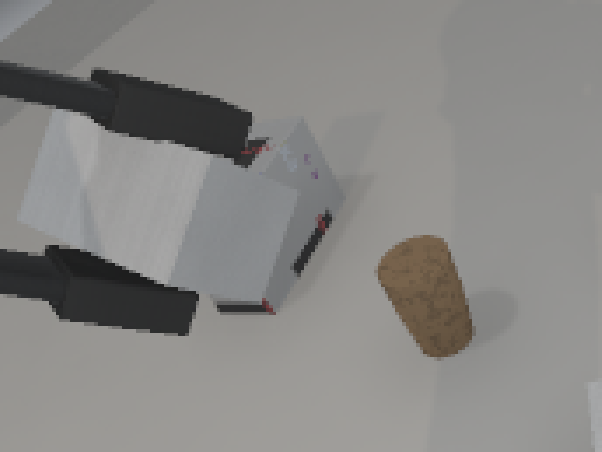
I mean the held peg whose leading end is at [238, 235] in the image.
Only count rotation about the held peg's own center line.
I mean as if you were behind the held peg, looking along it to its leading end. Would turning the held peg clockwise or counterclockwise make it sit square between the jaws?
Clockwise

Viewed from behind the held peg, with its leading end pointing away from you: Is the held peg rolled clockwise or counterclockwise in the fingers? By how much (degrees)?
9 degrees counterclockwise

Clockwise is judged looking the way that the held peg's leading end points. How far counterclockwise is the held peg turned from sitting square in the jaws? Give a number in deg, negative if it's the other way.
9
